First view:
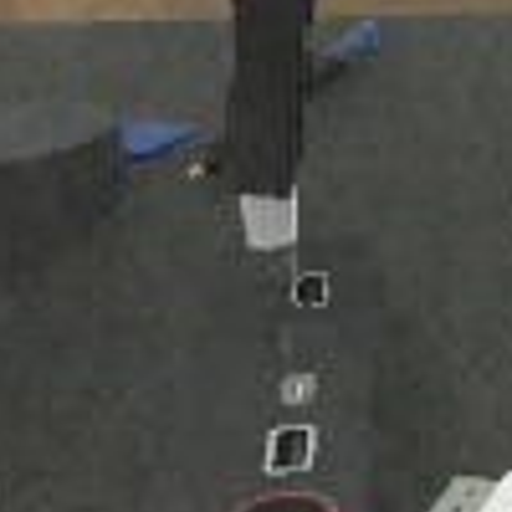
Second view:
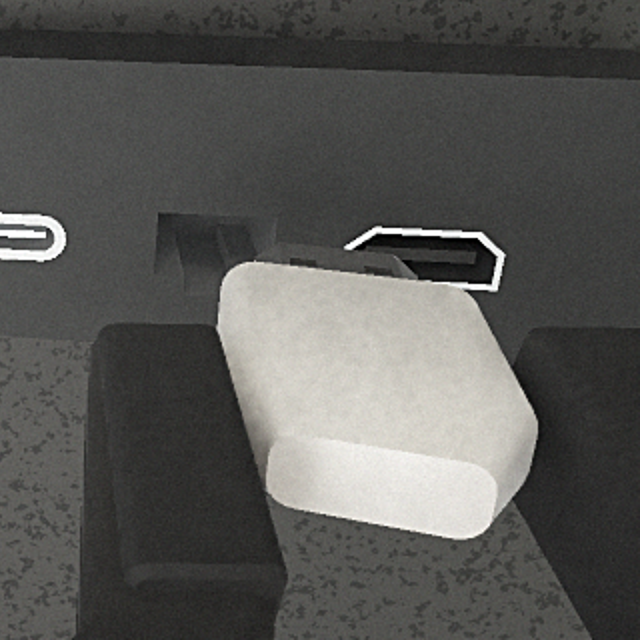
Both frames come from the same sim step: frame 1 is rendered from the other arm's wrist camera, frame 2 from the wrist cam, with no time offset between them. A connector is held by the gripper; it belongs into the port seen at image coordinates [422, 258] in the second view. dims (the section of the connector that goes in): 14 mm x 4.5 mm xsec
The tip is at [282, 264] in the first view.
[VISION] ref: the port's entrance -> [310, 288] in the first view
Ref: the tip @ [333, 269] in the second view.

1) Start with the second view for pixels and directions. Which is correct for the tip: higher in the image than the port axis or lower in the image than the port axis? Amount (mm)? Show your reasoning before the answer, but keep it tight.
Tip at [333, 269], port at [422, 258]
Gap along the axis ≈ 10.2 mm
Pushed straight in, it lands at [306, 225]
Its miss has a component of 28.7 px toward the top of the picture
Scale that way ≈ 8.92 px/mm
Offset = 28.7 / 8.92 = 3.2 mm
So: 3.2 mm higher
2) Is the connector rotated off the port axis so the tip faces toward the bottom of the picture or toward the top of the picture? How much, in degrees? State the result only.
1 degree down
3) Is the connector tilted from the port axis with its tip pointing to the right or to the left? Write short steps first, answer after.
Tip at [333, 269]
30 mm back along its center line: [376, 483]
If it were straight, that would be at [475, 500]
The difference has a component of 96.5 px to the left
At about 17.72 px/mm, that's 96.5 / 17.72 = 5.4 mm
Its back end leans asin(5.4 / 30) = 10° that way, so its tip points to the right
So: Right
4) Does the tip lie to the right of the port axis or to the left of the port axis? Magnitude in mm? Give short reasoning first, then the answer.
Tip at [333, 269], port at [422, 258]
Gap along the axis ≈ 10.2 mm
Pushed straight in, it lands at [306, 225]
Its miss has a component of 120.8 px to the left
Scale that way ≈ 9.95 px/mm
Offset = 120.8 / 9.95 = 12.1 mm
So: 12.1 mm left
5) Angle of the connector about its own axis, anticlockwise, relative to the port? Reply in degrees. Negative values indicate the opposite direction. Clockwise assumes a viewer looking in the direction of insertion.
1
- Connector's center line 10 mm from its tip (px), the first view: [273, 216]
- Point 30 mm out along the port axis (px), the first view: [287, 135]
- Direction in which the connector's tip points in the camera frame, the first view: [0.10, 0.83, 0.55]
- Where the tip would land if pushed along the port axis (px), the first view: [290, 316]
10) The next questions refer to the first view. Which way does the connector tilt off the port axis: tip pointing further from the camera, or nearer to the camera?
Further
